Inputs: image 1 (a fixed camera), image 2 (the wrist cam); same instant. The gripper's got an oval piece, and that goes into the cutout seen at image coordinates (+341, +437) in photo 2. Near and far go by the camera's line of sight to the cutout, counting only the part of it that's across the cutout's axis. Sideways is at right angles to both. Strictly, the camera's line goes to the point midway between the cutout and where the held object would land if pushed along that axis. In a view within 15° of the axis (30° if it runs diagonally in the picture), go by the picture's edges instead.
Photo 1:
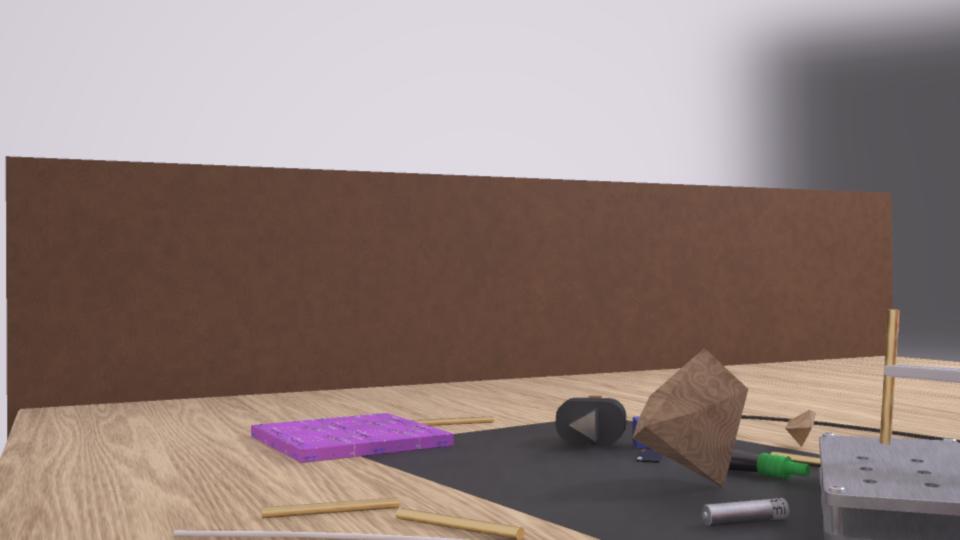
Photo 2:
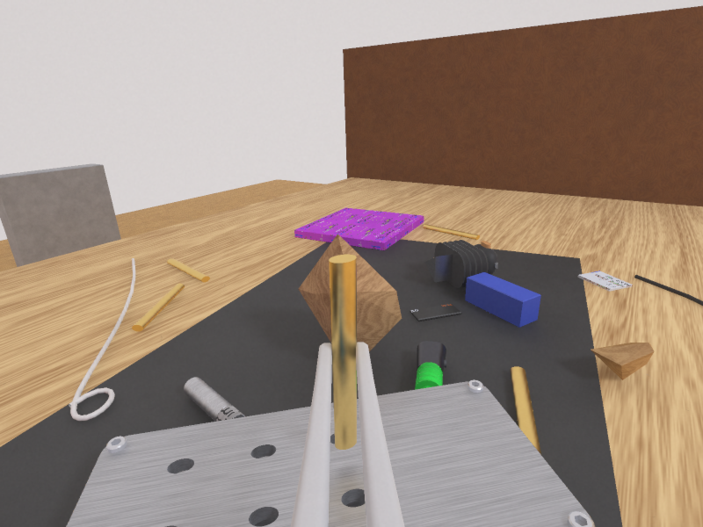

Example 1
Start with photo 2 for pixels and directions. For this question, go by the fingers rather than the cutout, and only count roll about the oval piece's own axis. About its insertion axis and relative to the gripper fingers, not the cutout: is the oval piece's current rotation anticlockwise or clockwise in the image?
anticlockwise

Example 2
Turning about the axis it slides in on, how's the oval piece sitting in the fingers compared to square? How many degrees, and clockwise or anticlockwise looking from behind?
22.3 degrees anticlockwise

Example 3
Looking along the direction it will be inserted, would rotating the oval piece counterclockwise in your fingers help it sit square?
No

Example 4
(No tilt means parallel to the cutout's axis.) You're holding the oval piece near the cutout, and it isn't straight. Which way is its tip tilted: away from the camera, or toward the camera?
away

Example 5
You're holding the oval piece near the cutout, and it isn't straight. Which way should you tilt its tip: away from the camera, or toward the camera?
toward

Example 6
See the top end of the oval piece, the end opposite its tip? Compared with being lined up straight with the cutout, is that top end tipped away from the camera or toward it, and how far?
Toward the camera, 4.0 degrees.

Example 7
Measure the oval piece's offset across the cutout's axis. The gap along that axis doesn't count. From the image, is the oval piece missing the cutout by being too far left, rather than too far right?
No

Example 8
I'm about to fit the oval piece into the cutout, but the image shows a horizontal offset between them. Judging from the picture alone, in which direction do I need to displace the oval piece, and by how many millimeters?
Left, 1.7 mm.

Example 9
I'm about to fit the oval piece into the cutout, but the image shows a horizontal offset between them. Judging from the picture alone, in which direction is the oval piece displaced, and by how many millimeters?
Right, 1.7 mm.

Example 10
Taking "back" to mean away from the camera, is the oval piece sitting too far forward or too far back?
too far forward

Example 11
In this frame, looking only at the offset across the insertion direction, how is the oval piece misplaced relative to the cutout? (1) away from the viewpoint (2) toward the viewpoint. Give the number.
2

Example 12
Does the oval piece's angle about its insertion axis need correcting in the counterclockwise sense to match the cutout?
No.

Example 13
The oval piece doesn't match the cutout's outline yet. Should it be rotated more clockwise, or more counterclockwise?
It should be rotated more clockwise.

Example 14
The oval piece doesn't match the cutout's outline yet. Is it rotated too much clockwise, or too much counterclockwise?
It's rotated too much counterclockwise.
